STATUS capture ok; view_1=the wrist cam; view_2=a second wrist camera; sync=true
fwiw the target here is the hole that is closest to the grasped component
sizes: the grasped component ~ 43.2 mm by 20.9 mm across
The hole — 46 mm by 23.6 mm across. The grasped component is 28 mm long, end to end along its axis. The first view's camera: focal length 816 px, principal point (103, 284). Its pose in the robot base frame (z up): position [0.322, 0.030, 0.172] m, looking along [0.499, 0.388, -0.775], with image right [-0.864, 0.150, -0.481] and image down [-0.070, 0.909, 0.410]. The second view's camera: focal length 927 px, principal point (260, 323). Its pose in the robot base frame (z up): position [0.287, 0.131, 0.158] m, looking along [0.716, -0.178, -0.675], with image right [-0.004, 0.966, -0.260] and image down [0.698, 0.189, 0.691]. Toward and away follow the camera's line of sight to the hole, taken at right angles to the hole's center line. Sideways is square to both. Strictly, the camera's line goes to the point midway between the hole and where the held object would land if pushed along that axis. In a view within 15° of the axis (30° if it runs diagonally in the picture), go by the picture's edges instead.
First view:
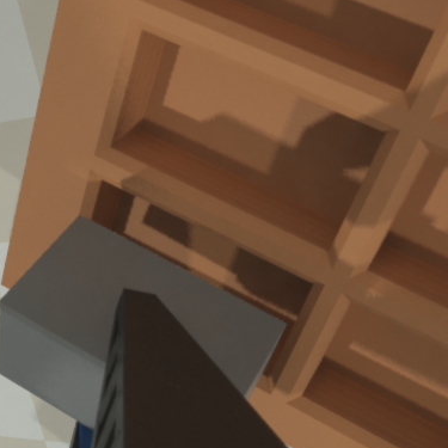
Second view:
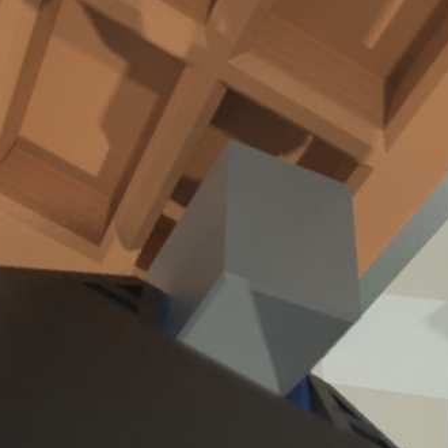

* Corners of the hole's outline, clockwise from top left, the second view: (224, 93), (357, 170), (239, 330), (129, 271)
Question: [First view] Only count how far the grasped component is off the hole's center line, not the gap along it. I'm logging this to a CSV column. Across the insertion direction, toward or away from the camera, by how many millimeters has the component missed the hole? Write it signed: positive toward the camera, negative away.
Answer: -0.8
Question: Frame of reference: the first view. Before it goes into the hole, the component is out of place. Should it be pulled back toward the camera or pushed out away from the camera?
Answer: Pulled back
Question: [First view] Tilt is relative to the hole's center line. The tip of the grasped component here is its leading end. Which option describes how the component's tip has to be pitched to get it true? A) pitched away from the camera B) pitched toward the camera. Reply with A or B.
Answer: A
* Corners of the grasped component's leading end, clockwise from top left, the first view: (84, 216), (283, 321), (254, 380), (74, 281)
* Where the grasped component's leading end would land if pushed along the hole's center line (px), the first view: (182, 288)
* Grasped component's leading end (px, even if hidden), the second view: (230, 246)
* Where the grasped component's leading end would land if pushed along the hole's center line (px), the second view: (239, 226)
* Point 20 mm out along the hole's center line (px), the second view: (197, 304)
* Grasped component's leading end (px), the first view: (170, 299)
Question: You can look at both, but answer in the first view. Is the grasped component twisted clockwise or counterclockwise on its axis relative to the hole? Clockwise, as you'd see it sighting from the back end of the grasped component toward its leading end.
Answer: Clockwise
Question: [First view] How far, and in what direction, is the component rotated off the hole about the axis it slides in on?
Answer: 2.0 degrees clockwise
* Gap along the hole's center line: 5.4 mm
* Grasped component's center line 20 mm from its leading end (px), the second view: (227, 341)
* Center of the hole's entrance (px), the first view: (181, 282)
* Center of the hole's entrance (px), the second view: (232, 226)
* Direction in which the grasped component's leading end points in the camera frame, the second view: [0.01, -0.78, 0.62]
